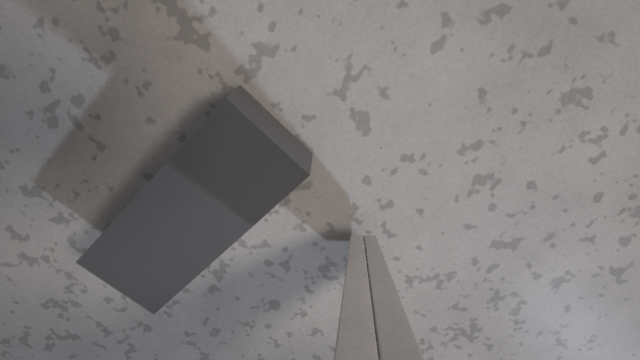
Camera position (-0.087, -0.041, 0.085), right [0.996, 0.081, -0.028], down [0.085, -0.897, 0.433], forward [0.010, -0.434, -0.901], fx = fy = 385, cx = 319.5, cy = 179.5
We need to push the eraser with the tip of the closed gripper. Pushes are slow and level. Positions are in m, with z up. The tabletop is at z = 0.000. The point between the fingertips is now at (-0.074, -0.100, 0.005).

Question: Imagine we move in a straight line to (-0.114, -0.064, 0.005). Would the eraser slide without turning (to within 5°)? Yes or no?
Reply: No

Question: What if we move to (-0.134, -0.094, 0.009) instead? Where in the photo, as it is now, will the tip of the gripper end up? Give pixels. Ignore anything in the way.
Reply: (113, 224)

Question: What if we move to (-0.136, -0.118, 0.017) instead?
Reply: (103, 320)
